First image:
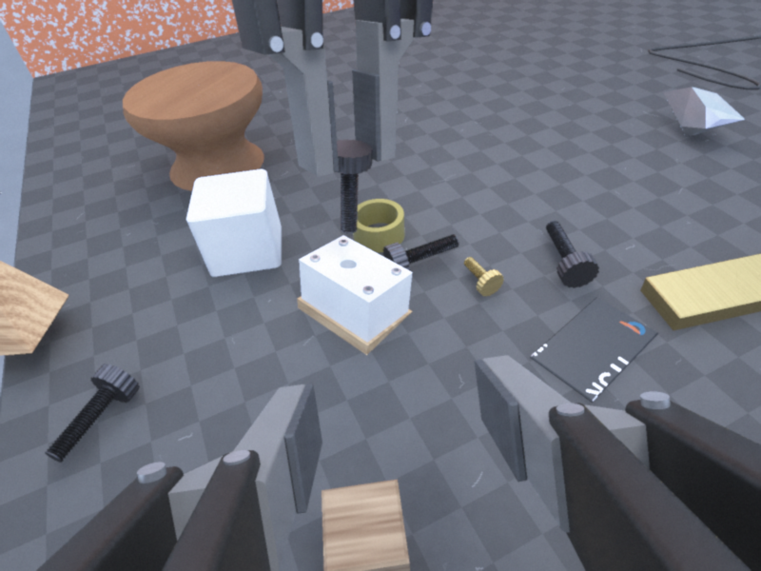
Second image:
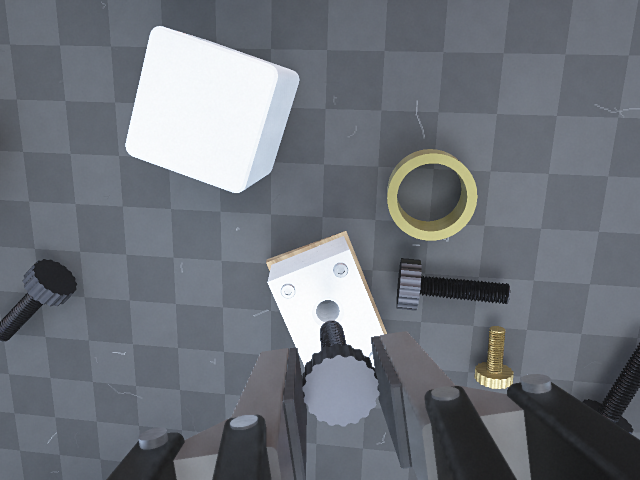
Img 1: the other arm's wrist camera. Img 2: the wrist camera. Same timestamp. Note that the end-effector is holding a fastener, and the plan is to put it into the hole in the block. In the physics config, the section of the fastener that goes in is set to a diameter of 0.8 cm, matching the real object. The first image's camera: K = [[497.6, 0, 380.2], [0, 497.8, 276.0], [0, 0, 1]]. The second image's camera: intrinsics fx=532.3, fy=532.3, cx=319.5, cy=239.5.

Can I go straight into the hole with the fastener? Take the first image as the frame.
Yes. It's lined up and straight, so push it straight in.
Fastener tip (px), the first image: [348, 229]
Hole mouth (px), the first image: [348, 262]
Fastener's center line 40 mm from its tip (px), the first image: [349, 148]
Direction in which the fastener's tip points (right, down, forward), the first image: [-0.05, 0.79, 0.61]
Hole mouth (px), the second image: [328, 312]
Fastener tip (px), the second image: [331, 331]
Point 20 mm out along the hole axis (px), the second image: [331, 333]
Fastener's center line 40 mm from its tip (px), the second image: [341, 391]
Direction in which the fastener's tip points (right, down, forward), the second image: [-0.04, -0.20, 0.98]
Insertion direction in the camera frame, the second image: [-0.04, -0.20, 0.98]
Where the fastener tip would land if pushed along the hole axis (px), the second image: [328, 312]
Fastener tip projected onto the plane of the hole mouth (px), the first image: [348, 261]
